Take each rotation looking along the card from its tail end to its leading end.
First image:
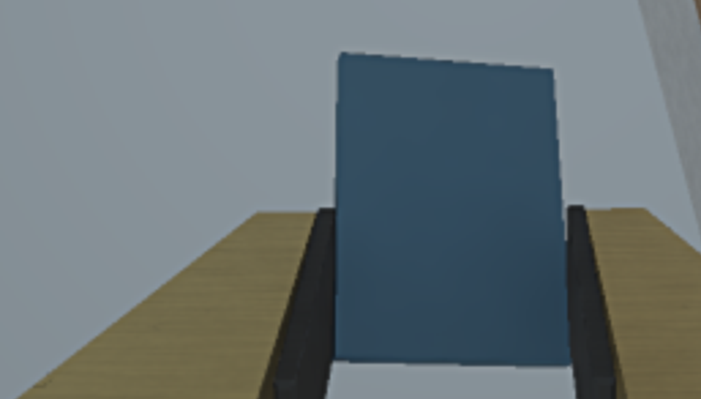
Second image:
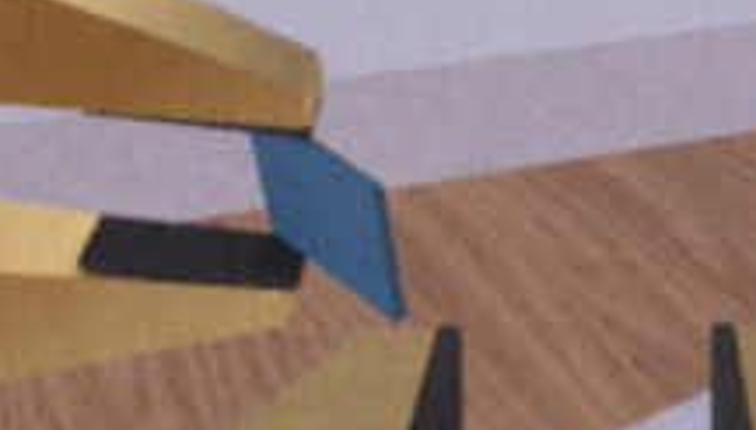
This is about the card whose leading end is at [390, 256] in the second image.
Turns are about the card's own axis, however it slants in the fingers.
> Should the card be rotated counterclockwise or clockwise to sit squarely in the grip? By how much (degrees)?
counterclockwise, 15°
